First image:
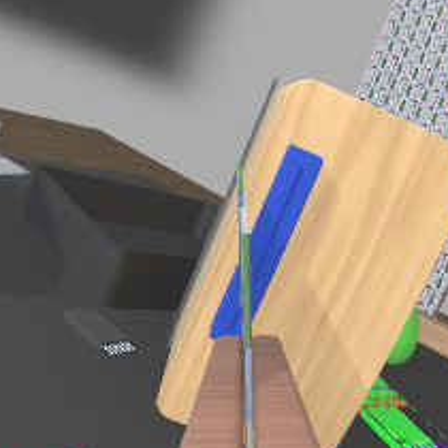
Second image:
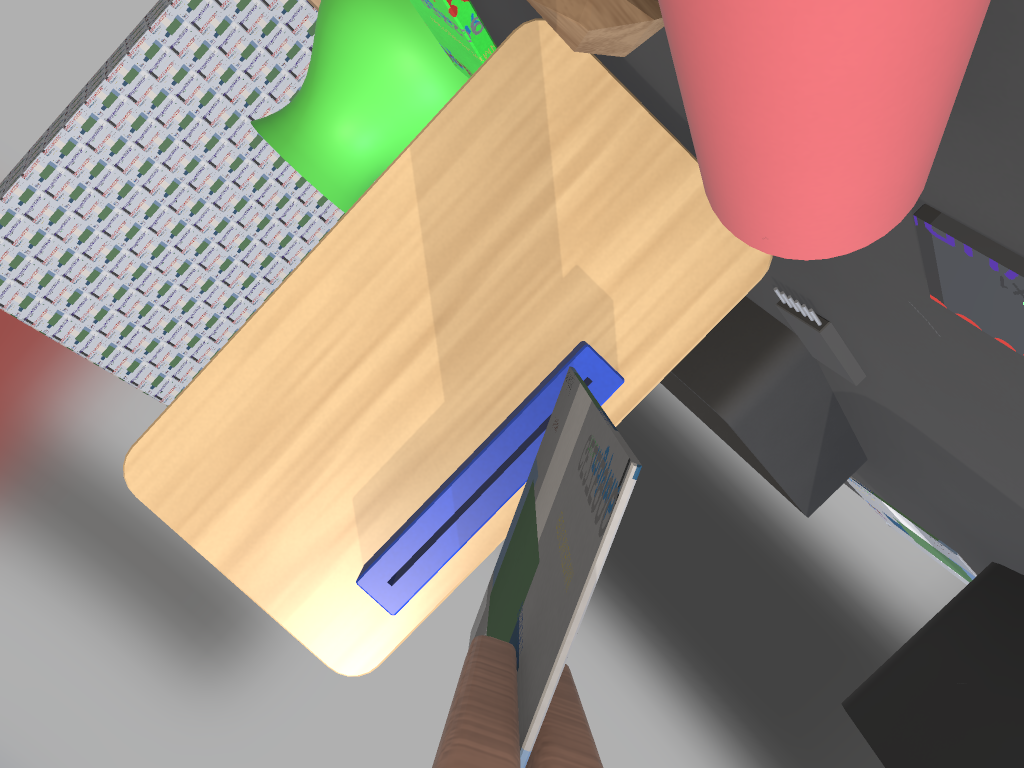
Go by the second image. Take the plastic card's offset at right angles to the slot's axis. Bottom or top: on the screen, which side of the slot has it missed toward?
bottom

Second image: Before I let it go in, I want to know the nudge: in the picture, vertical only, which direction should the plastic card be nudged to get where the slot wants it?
Up

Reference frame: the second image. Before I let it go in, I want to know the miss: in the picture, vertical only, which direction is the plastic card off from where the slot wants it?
Down

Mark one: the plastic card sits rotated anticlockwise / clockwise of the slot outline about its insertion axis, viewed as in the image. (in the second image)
anticlockwise

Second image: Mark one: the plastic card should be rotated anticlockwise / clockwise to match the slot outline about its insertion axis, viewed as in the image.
clockwise

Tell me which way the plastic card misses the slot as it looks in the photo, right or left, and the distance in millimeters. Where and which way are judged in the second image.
Right, 6.2 millimeters

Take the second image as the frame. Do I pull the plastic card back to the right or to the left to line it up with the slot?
left
